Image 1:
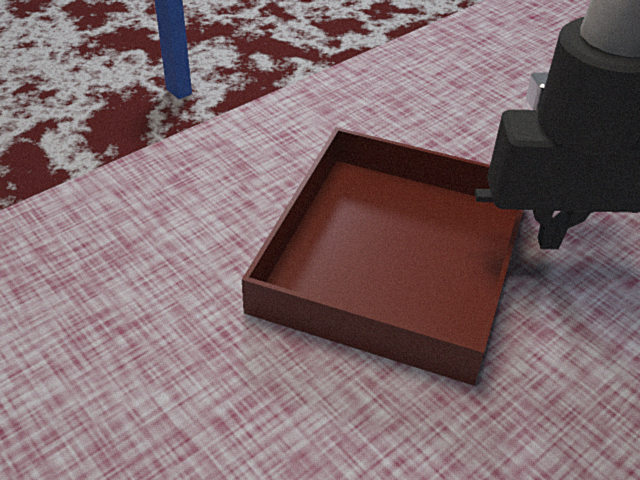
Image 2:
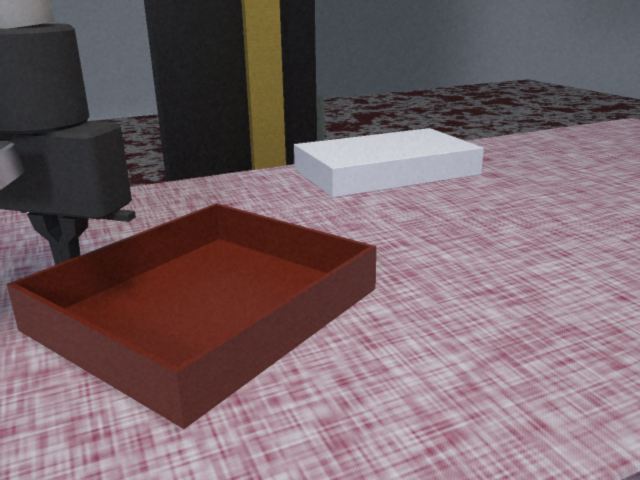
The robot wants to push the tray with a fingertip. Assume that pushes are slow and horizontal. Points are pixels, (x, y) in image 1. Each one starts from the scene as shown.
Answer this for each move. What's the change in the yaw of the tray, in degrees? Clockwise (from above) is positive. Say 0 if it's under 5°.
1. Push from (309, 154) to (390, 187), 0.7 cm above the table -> 24
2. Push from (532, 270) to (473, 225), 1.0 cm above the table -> -20
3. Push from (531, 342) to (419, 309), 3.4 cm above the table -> 17
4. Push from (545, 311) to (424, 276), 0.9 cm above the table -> 10
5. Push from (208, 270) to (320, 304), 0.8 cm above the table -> -21
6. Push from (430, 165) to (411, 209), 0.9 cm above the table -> 0
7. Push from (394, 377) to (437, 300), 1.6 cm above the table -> -16
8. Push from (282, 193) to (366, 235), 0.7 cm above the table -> 0
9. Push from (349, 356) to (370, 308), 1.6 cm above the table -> 0
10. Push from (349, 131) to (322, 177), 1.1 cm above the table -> -13
